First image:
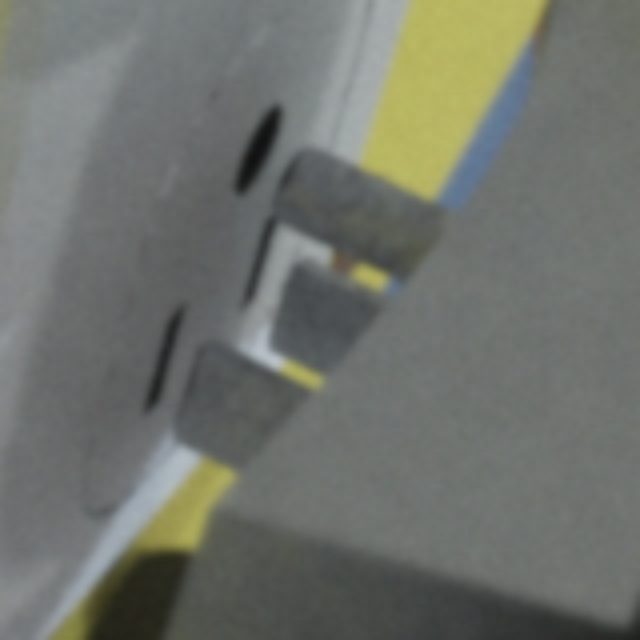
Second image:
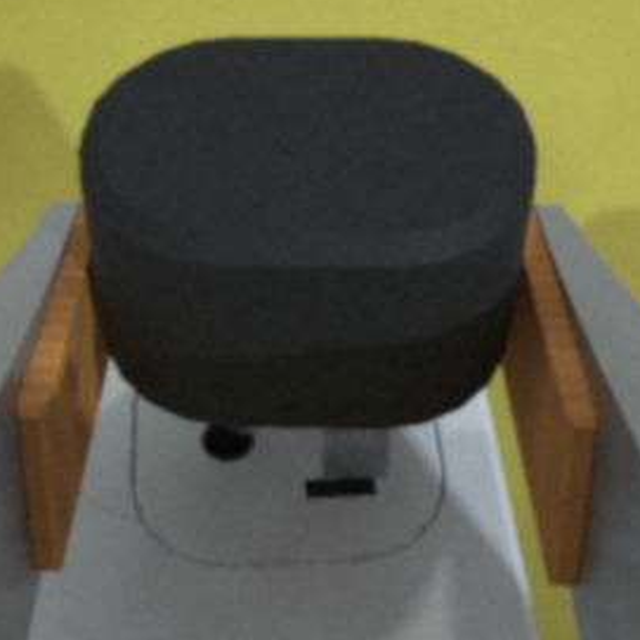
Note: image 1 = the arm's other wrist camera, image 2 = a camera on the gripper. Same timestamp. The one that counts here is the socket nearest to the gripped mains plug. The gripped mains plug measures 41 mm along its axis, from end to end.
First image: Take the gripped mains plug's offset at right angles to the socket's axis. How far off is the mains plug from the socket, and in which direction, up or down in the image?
1.0 mm down
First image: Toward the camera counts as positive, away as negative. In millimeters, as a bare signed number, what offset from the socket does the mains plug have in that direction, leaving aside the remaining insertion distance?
-1.9
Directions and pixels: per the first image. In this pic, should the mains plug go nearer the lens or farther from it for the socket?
Nearer
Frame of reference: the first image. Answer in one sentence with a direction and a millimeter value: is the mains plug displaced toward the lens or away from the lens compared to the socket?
It is displaced 1.9 mm away from the lens.
